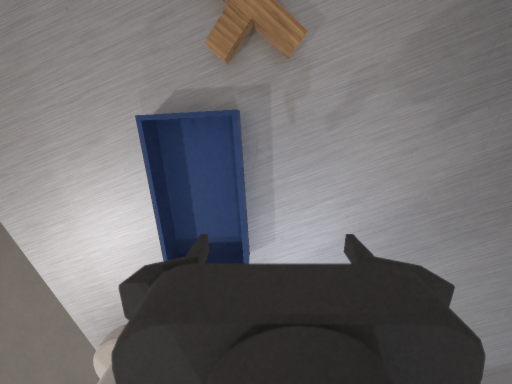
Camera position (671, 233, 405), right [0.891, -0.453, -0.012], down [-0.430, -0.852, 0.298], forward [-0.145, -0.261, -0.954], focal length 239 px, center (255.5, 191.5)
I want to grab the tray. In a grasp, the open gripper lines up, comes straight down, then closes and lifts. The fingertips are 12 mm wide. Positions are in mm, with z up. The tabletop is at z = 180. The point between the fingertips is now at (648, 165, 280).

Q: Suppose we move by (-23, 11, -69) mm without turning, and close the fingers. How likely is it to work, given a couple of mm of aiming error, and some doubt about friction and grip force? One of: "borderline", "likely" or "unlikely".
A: borderline

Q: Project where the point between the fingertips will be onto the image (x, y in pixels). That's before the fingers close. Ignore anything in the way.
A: (241, 203)

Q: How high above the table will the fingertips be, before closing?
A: 31 mm
